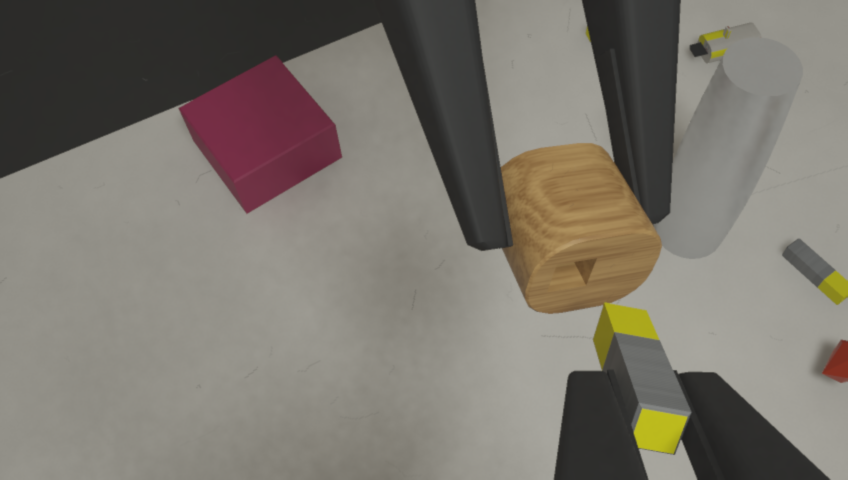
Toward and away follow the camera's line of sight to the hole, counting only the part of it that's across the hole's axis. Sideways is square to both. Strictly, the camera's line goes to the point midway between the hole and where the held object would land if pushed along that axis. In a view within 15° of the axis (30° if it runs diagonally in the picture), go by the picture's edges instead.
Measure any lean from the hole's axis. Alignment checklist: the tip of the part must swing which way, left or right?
left
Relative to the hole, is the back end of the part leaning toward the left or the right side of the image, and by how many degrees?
Toward the left side, 4 degrees
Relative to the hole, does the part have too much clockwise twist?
Yes.
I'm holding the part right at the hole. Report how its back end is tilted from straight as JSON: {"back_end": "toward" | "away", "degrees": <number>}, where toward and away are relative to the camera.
{"back_end": "toward", "degrees": 32}
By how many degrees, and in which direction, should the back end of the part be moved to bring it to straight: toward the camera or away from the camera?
32°, away from the camera
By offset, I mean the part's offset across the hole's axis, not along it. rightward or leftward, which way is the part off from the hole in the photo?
rightward
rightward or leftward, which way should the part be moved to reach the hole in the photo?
leftward
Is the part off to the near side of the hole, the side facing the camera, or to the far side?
far
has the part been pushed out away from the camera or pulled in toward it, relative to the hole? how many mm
pushed out away from the camera, 2.1 mm
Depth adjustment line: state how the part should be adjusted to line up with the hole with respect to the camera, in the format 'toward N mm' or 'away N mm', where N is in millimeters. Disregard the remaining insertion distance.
toward 2.1 mm
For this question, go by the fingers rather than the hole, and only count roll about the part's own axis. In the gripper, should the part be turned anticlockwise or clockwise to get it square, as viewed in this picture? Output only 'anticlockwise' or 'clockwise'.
anticlockwise
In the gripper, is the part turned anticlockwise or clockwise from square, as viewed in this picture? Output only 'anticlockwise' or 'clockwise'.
clockwise
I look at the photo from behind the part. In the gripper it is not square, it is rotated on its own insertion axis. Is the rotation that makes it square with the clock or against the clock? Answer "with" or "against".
against
